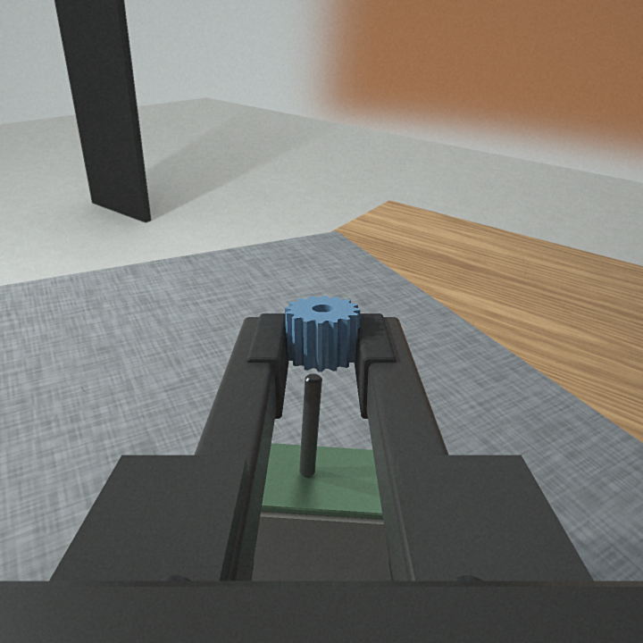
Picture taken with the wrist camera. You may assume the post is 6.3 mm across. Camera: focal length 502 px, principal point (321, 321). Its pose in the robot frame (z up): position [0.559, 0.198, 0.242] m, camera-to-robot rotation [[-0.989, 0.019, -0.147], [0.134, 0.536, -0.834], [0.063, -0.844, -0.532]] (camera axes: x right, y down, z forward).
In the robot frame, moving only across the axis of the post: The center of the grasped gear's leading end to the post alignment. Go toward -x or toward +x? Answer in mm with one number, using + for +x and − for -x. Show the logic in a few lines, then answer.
Move to the right ≈ -2.5 mm, along [-0.99, 0.17, 0.00]
Move further from the camera ≈ 10.4 mm, along [-0.17, -0.97, -0.16]
x: -2.5 × -0.99 + 10.4 × -0.17 = 0.7 mm
Answer: 0.7

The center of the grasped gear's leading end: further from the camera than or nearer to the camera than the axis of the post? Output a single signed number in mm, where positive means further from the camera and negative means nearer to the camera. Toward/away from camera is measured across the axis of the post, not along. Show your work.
Leading end at (322, 354), post at (313, 376)
Gap along the axis ≈ 14.4 mm
Pushed straight on, it lands at (319, 392)
Its miss has a component of 14.8 px nearer to the camera
Scale that way ≈ 1.42 px/mm
Offset = 14.8 / 1.42 = 10.4 mm
Answer: -10.4

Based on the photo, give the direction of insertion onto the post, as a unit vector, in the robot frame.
[0.03, 0.16, -0.99]

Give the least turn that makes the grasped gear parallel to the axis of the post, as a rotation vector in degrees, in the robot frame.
[-1, -4, -1]

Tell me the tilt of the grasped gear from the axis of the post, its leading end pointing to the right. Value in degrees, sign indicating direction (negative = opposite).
4

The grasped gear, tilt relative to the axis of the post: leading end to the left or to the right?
Right
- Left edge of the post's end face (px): (307, 376)
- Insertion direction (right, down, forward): [-0.07, 0.92, 0.39]
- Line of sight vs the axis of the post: 61°
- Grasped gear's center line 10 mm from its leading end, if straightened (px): (324, 327)
